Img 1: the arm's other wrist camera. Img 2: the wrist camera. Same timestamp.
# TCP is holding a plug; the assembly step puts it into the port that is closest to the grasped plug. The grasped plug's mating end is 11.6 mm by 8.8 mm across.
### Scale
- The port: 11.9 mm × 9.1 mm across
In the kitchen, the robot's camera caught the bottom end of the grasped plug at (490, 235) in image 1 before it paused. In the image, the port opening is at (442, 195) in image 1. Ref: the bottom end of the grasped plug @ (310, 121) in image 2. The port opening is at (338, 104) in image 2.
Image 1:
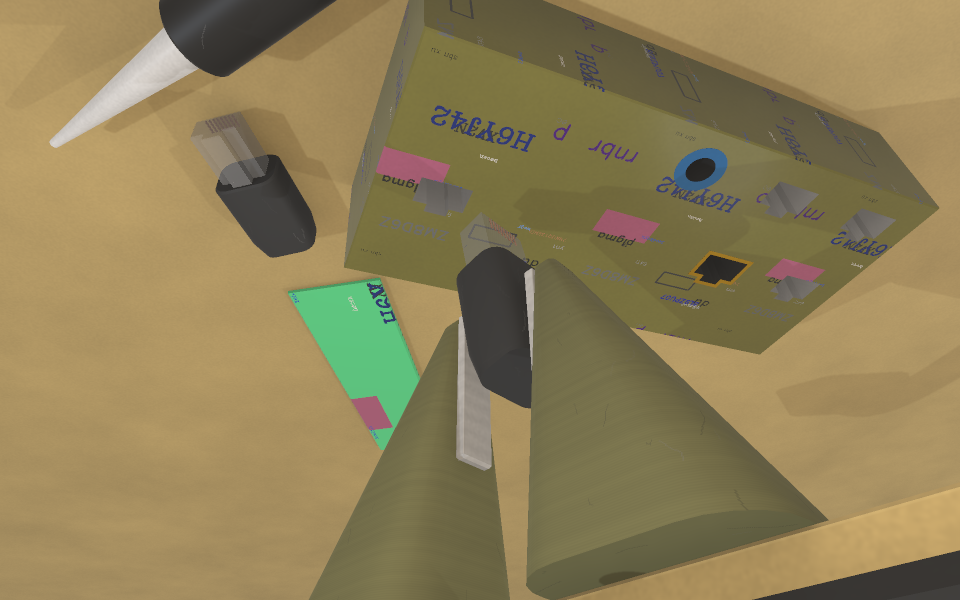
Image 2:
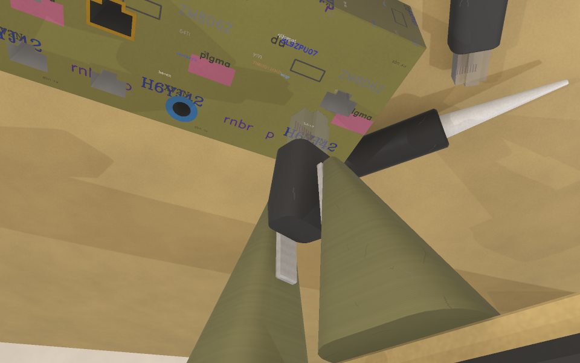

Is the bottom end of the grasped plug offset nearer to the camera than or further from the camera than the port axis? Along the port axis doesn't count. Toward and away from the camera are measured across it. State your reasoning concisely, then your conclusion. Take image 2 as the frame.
Image 2: tip at (310, 121), port at (338, 104)
Image 1: tip at (490, 235), port at (442, 195)
Let g be the gap along the axis, d the offset away from image 2's camera, and s the offset to the right in image 2
s ≈ -9.5 mm
In image 2 it looks 4.6 mm out along the axis: 0.59 g + 0.81 d + 0.05 s = 4.6
In image 1 it looks 8.7 mm out along the axis: 0.65 g - 0.76 d + 0.07 s = 8.7
Solving: g = 11.7 mm, d = -2.3 mm
Final answer: Nearer
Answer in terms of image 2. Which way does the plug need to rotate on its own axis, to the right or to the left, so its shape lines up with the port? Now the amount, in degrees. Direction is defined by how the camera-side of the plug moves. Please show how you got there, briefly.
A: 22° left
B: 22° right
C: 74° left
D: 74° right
Across its tip, its midline runs from (298, 111) to (322, 130)
Matched to the port, that would run from (294, 115) to (326, 127)
So it's rolled about 22° to the right
Final answer: A
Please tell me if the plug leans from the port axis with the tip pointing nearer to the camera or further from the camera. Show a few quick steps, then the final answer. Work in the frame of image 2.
Tip at (310, 121)
30 mm back along its center line: (300, 197)
If it were straight, that would be at (309, 188)
The difference has a component of 9.6 px further from the camera
At about 2.33 px/mm, that's 9.6 / 2.33 = 4.1 mm
Its tail end leans asin(4.1 / 30) = 8° that way, so its tip points nearer to the camera
Final answer: Nearer
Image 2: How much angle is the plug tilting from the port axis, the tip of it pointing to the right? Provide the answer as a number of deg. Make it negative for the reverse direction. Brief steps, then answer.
Tip at (310, 121)
30 mm back along its center line: (300, 197)
If it were straight, that would be at (309, 188)
The difference has a component of 9.0 px to the left
At about 3.53 px/mm, that's 9.0 / 3.53 = 2.5 mm
Its tail end leans asin(2.5 / 30) = 5° that way, so its tip points to the right
Final answer: 5
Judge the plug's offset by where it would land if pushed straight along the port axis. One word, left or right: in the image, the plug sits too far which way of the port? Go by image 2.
left
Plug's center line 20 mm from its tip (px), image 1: (506, 297)
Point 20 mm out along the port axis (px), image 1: (445, 261)
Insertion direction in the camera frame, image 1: [-0.07, -0.77, 0.64]
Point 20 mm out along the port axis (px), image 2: (340, 142)
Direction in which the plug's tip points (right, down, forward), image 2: [0.12, -0.82, 0.56]
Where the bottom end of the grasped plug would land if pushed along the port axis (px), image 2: (311, 100)
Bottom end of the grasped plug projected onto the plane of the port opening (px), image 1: (486, 199)
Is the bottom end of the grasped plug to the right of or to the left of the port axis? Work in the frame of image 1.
Right
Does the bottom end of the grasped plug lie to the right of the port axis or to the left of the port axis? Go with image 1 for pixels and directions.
Right
